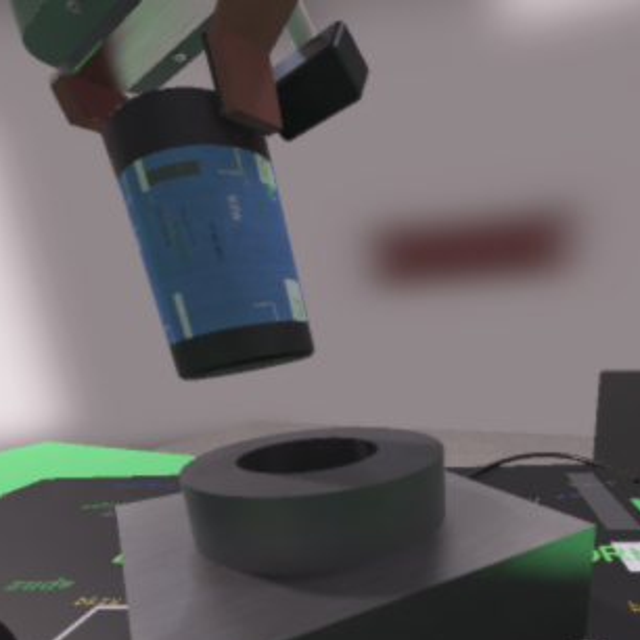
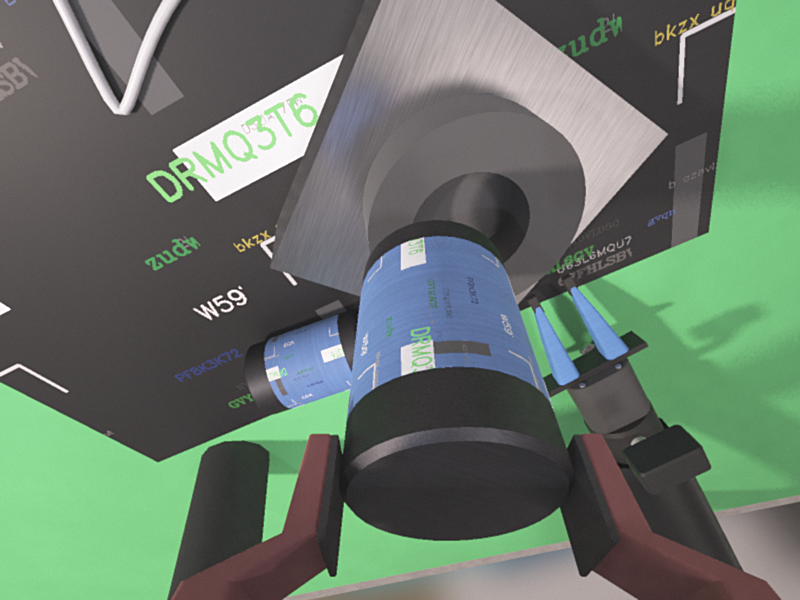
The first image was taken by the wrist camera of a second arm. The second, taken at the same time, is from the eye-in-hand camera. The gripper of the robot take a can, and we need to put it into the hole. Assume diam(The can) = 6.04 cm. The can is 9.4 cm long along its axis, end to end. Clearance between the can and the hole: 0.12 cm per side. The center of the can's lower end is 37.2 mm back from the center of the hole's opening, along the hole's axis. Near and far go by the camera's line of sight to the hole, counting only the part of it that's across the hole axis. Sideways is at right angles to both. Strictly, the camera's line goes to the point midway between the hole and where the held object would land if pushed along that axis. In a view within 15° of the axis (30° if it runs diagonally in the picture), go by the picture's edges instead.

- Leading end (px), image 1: [250, 368]
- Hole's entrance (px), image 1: [308, 453]
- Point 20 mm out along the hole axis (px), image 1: [302, 408]
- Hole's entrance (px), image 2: [470, 231]
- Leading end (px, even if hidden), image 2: [433, 279]
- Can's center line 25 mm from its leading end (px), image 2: [437, 318]
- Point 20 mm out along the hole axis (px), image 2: [482, 252]
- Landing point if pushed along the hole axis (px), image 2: [417, 235]
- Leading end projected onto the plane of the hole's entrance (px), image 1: [262, 448]

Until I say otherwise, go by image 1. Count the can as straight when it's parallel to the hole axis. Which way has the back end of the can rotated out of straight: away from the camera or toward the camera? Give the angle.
Away from the camera, 6°

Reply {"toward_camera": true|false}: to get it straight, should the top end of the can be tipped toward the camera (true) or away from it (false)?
{"toward_camera": true}

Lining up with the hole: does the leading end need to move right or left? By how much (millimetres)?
20 mm right

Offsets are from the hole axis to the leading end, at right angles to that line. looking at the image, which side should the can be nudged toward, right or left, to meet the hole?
right

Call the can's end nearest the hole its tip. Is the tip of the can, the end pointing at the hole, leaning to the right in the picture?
Yes

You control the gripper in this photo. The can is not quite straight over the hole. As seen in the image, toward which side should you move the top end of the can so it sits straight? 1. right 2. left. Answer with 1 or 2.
1

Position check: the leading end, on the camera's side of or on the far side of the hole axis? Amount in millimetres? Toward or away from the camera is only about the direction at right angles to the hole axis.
20 mm to the far side

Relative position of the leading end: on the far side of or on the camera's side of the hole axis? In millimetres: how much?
20 mm to the far side
